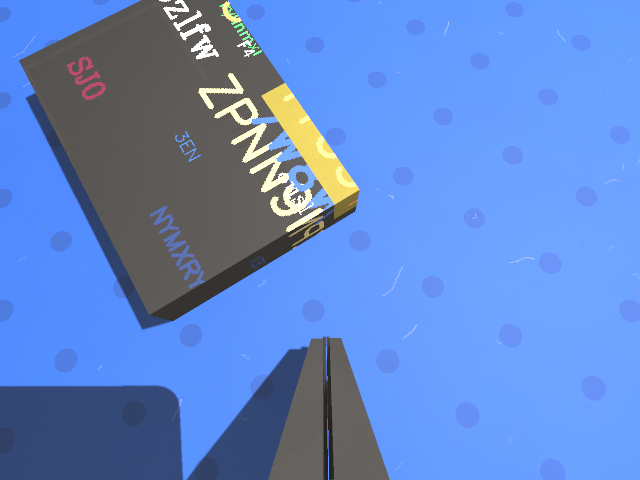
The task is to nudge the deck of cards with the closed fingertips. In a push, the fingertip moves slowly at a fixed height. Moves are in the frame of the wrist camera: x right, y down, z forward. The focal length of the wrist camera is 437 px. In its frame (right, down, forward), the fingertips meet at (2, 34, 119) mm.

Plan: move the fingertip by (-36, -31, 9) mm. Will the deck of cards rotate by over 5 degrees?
Yes

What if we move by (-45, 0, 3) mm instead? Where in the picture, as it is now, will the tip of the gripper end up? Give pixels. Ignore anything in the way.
(164, 361)
